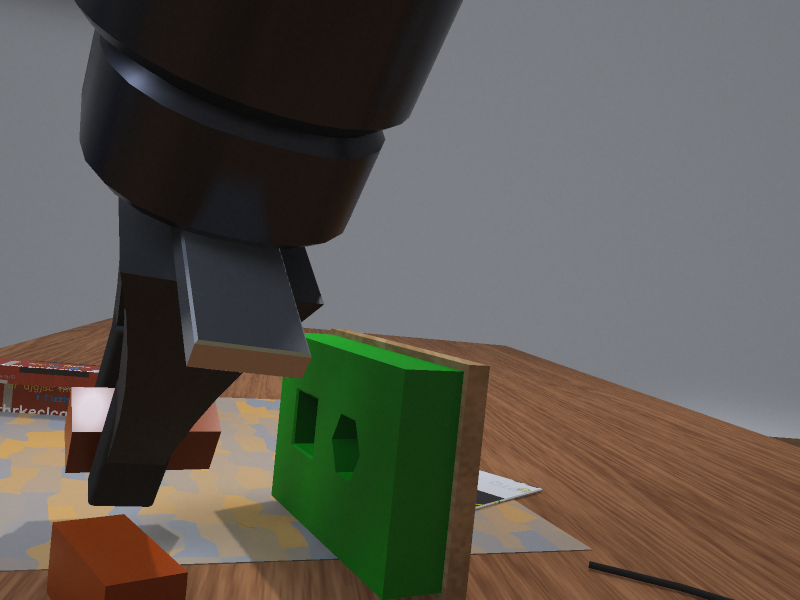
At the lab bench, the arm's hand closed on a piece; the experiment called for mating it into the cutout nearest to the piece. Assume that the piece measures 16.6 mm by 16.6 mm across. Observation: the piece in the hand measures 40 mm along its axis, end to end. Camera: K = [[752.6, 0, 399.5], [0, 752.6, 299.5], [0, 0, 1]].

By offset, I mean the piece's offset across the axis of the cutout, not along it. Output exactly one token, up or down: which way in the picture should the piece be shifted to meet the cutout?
up

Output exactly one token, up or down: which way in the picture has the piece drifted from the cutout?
down
